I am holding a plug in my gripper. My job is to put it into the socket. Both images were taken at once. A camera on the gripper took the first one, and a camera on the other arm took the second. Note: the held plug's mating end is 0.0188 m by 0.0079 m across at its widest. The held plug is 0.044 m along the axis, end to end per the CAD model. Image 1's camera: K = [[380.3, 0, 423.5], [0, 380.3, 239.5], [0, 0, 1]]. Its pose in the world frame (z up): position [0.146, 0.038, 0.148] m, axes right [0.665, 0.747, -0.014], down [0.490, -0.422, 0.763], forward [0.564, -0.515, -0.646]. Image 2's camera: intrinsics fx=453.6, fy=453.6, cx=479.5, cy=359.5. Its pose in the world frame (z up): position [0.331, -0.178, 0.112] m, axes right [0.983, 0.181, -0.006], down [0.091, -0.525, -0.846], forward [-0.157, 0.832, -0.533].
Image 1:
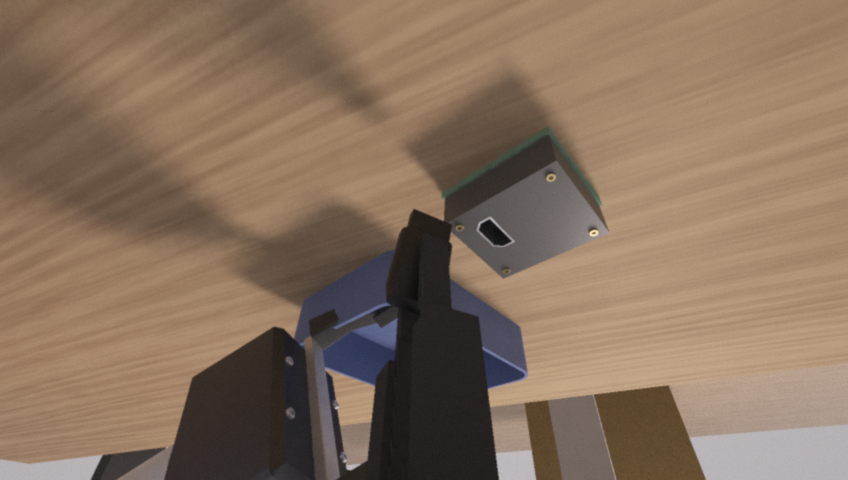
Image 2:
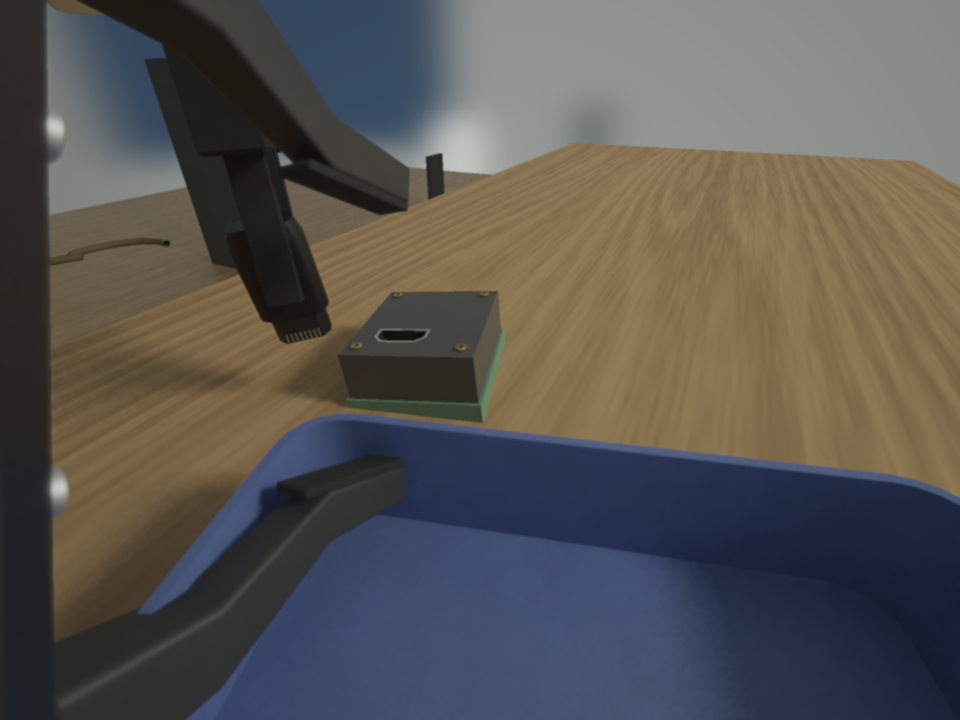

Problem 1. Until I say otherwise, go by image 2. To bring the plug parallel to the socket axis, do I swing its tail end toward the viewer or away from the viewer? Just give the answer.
Away

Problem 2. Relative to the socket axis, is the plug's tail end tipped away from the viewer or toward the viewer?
Toward

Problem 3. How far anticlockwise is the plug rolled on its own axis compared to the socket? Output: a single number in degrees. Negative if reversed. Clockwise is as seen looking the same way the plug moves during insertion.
+24

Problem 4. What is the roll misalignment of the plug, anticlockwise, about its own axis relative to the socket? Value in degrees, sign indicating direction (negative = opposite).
+24
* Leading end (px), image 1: (429, 221)
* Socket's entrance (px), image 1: (493, 234)
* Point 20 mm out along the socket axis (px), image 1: (496, 265)
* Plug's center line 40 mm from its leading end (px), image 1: (413, 298)
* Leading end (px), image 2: (306, 334)
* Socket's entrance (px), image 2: (401, 335)
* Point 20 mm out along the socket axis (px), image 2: (391, 287)
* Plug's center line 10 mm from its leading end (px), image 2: (296, 312)
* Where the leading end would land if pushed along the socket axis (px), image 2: (312, 352)
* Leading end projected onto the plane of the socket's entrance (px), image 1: (430, 209)
